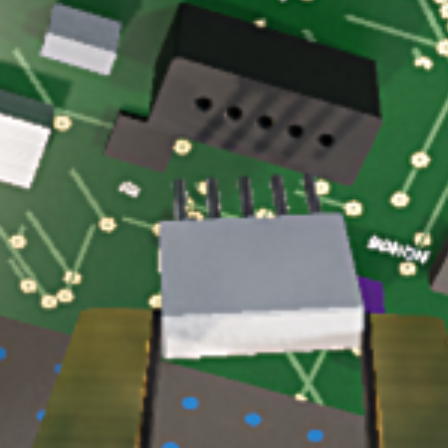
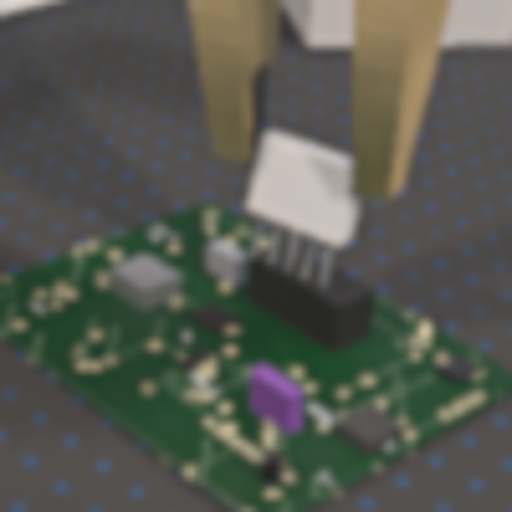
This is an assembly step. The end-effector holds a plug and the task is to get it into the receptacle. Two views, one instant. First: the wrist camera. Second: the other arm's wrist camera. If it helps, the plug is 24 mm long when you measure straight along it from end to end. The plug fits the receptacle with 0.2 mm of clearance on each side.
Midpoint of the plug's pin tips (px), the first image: (243, 181)
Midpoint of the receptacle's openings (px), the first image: (264, 123)
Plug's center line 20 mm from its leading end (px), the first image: (260, 308)
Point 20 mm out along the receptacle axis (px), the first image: (263, 262)
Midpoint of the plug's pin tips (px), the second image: (288, 269)
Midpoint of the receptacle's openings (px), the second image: (312, 271)
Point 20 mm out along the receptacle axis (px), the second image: (319, 173)
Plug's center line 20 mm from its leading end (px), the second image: (311, 169)
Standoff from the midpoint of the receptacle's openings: 2.5 mm
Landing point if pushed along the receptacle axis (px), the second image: (287, 281)
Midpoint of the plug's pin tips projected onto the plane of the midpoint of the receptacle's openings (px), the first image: (244, 165)
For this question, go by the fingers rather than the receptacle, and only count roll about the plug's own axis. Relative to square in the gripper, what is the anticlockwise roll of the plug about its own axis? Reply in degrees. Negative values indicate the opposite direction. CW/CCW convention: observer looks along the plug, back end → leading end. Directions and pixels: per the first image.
0.3
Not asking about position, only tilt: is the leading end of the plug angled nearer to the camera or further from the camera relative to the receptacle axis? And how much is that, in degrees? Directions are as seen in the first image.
Further, 6.8 degrees
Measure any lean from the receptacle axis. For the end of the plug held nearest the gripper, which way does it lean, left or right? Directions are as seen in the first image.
right
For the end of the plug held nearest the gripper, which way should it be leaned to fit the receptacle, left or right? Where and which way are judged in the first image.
left
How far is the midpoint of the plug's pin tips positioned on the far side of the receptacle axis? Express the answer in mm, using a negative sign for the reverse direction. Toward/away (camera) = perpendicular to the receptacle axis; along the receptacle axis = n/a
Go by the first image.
5.7
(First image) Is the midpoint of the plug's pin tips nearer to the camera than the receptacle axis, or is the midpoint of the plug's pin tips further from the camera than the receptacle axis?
Further
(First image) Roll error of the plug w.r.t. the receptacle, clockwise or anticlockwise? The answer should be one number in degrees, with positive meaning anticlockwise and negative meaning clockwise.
18.9
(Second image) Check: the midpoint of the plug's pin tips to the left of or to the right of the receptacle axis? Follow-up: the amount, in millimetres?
Left, 4.4 mm
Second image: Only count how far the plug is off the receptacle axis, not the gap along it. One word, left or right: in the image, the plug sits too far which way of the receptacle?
left
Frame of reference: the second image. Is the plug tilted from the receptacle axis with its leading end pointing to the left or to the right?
Left
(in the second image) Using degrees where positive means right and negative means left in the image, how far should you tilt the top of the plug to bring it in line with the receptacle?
-7.9°
